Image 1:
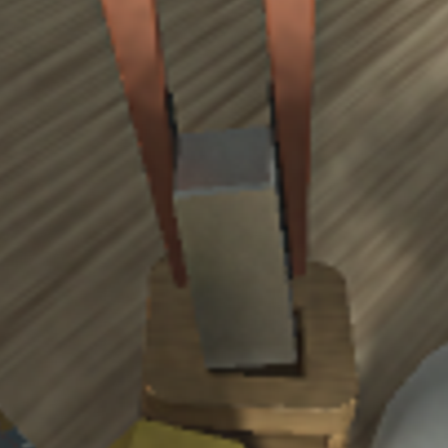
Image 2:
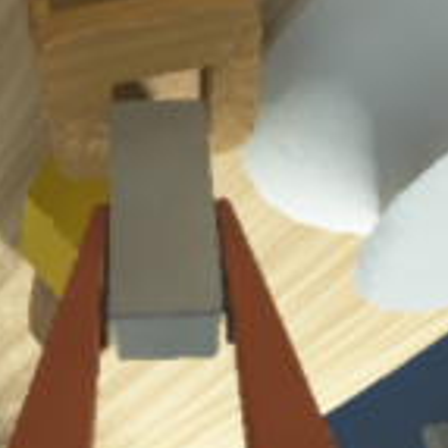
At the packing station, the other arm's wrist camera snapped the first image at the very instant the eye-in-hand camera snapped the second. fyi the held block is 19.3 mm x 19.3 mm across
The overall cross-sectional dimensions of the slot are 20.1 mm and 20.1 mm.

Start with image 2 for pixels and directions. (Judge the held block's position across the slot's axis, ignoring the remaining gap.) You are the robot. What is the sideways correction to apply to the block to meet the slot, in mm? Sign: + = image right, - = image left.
+1.8 mm
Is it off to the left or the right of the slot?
left
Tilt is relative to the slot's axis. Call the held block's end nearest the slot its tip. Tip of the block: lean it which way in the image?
Left
